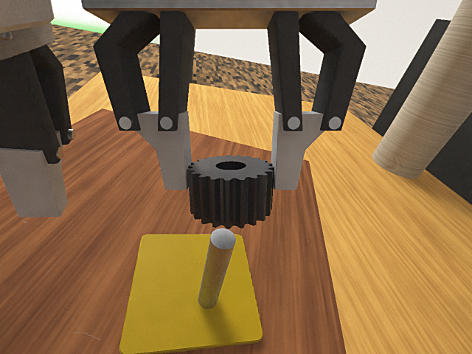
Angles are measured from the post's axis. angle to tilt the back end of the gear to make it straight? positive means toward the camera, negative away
+16°
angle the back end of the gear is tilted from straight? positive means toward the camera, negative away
-16°
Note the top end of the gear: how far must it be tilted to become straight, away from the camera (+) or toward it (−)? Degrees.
-16°
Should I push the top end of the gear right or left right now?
Right
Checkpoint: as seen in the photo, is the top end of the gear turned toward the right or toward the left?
left
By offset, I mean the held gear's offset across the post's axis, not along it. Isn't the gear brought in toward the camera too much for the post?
No
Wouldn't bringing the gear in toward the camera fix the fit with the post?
Yes
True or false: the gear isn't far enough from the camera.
False
